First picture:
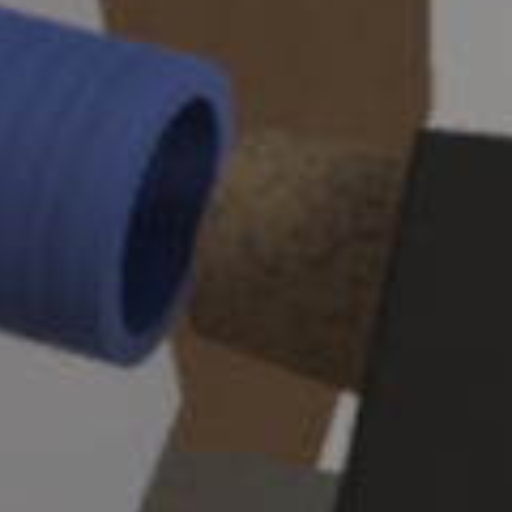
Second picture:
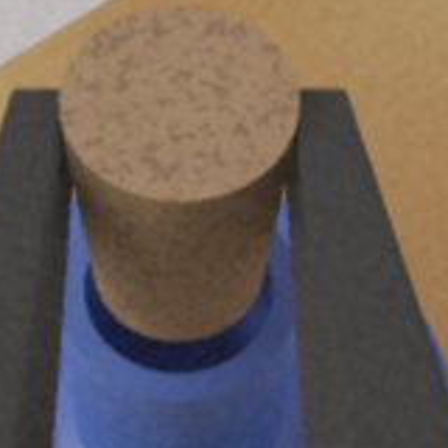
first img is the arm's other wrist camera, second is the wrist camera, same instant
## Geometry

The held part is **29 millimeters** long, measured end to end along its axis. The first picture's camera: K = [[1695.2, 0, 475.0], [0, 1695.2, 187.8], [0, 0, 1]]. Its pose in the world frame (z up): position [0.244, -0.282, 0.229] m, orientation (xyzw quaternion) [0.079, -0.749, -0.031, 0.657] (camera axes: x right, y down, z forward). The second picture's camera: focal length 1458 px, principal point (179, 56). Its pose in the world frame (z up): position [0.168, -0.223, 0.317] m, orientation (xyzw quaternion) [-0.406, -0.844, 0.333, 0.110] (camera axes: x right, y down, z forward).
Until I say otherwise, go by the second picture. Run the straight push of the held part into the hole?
Yes. It's lined up and straight, so slide it straight in.
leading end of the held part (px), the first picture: (230, 232)
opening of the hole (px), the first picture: (171, 215)
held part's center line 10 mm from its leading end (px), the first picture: (350, 266)
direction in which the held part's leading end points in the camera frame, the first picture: [-0.96, -0.26, 0.14]
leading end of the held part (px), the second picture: (178, 262)
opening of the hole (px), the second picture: (178, 285)
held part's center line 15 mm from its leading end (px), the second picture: (178, 184)
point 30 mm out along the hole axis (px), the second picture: (178, 123)
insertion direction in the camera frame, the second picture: [0.00, 0.60, 0.80]
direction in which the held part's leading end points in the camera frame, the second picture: [0.00, 0.60, 0.80]
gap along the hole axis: 5.0 mm
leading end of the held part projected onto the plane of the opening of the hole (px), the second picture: (178, 286)
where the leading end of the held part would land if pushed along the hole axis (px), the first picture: (171, 216)
